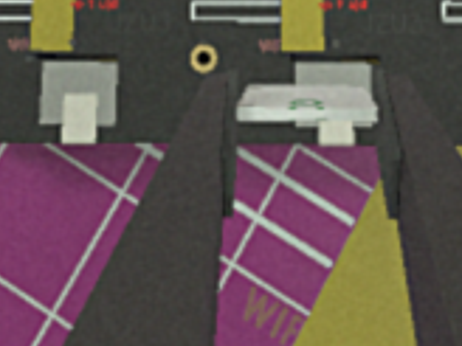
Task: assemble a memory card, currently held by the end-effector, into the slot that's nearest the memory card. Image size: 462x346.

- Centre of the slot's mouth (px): [336, 59]
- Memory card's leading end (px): [305, 91]
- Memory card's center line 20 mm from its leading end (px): [306, 104]
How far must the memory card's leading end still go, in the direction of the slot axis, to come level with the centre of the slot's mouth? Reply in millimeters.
Hard to tell from nearly end-on: roughly 44 to 68 mm. A side view would help.
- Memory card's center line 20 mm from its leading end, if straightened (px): [309, 104]
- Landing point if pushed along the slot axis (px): [298, 69]
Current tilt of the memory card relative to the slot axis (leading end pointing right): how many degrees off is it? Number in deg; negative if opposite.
1.7
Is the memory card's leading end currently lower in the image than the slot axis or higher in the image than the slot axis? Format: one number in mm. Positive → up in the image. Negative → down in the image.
-2.6
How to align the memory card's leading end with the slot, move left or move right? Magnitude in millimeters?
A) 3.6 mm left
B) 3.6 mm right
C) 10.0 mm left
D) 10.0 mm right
D
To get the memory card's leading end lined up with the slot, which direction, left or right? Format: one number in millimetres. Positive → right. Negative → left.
10.0
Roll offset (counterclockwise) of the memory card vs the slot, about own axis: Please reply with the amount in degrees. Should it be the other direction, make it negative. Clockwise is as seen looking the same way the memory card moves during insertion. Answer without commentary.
0.0
